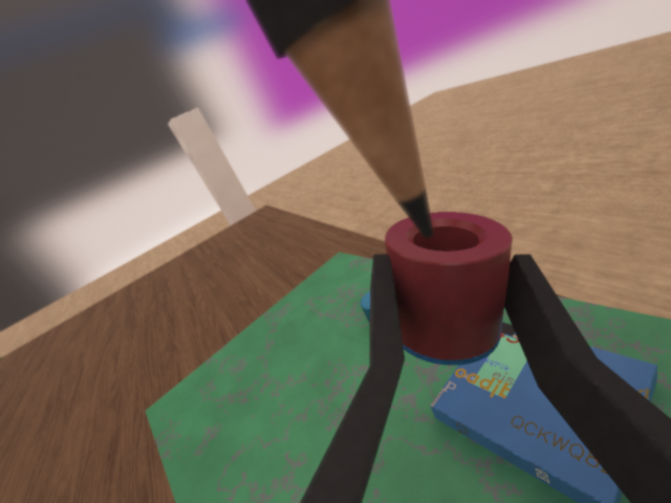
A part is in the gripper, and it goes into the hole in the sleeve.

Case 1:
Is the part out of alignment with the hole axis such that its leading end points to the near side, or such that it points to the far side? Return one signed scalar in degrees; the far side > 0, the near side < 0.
7
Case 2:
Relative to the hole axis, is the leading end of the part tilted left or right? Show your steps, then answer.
Leading end at (428, 235)
30 mm back along its center line: (348, 54)
If it were straight, that would be at (428, 26)
The difference has a component of 78.4 px left
At about 7.74 px/mm, that's 78.4 / 7.74 = 10.1 mm
Its rear end leans asin(10.1 / 30) = 20° that way, so its leading end points right
=> right
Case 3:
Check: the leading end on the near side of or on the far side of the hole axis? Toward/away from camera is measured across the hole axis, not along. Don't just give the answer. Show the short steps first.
Leading end at (428, 235), hole at (445, 233)
Gap along the axis ≈ 15.3 mm
Pushed straight in, it lands at (428, 307)
Its miss has a component of 72.6 px to the near side
Scale that way ≈ 2.17 px/mm
Offset = 72.6 / 2.17 = 33.5 mm
=> near side
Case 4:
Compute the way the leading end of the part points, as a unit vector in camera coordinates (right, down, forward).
[0.46, 0.78, 0.42]
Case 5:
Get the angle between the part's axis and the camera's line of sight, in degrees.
60°
